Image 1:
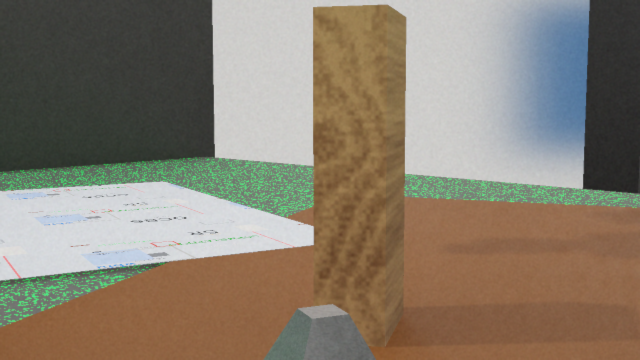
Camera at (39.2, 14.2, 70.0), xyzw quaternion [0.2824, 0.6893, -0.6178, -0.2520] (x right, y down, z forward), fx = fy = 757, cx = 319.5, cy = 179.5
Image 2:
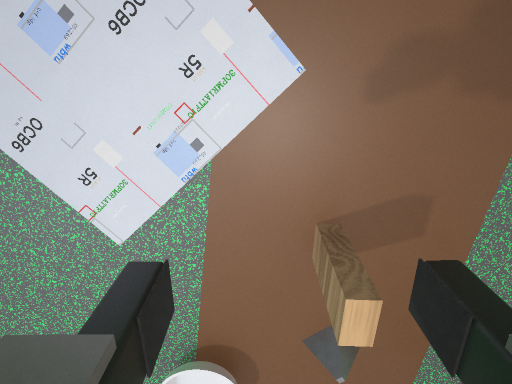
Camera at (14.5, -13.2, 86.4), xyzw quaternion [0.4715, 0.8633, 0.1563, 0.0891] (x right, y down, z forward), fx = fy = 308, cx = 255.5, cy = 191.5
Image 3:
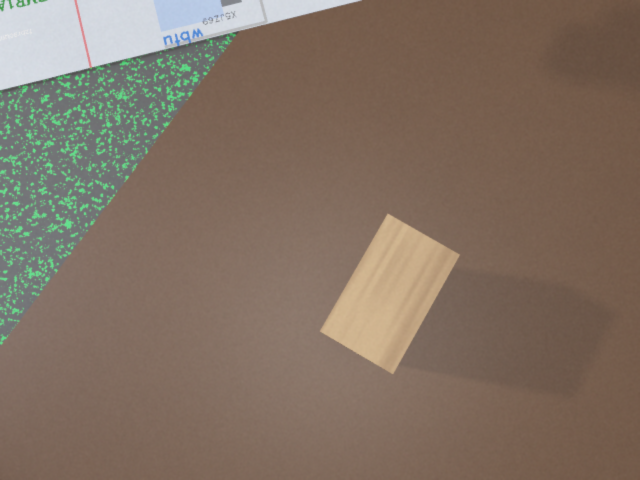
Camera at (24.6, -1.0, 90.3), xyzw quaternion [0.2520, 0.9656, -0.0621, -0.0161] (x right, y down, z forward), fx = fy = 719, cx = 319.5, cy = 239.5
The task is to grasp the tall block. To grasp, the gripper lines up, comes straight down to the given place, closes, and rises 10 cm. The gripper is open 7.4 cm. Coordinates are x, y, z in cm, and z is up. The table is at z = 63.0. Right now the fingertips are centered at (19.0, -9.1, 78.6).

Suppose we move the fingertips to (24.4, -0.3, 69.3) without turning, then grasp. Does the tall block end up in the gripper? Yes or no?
Yes
